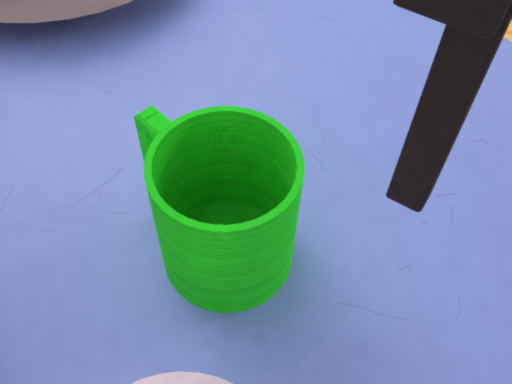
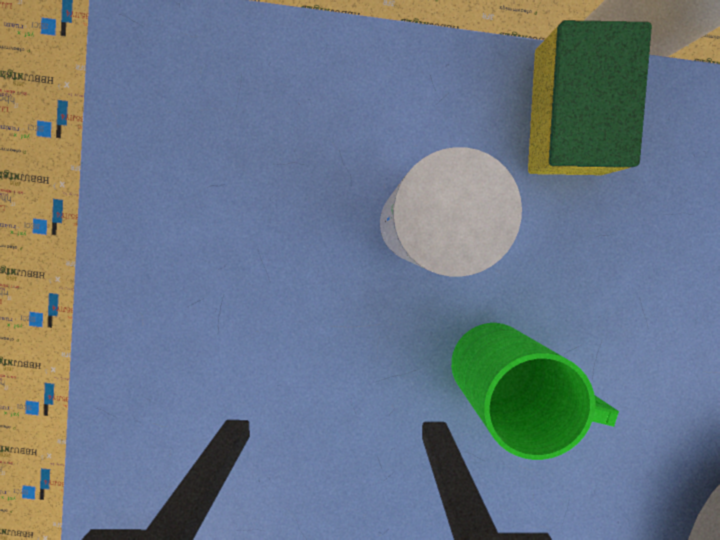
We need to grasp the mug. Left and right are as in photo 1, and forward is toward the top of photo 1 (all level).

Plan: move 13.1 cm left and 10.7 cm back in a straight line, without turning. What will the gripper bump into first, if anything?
Nothing
